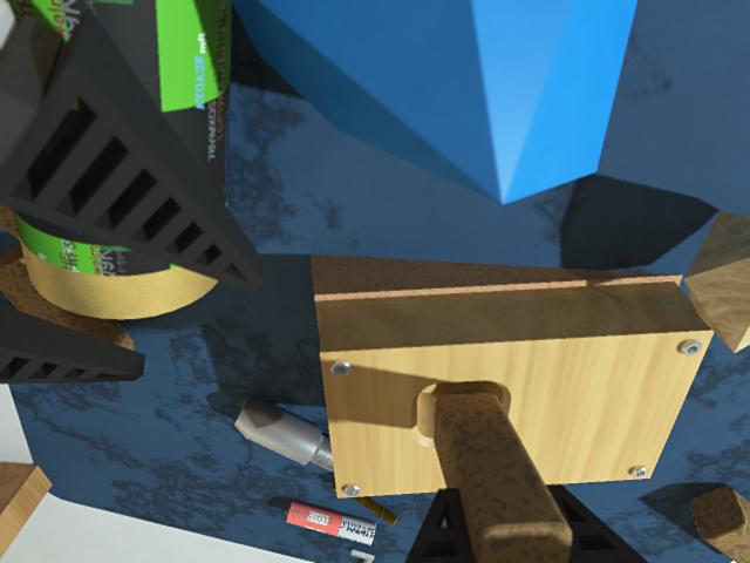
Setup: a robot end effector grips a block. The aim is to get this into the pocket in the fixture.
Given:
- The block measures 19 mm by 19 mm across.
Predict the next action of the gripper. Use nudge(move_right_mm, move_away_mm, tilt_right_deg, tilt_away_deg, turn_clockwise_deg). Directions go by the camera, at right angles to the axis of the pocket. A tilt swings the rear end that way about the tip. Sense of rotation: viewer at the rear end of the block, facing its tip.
nudge(-1.2, 4.1, -5, 18, -2)
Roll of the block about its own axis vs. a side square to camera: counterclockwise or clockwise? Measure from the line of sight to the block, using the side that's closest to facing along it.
Clockwise
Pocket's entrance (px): [460, 415]
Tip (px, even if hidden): [465, 421]
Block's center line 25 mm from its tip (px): [487, 474]
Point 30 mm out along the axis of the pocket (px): [480, 505]
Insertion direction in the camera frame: [-0.05, -0.59, 0.81]
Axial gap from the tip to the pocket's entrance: 0.58 cm
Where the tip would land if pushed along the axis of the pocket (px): [462, 406]
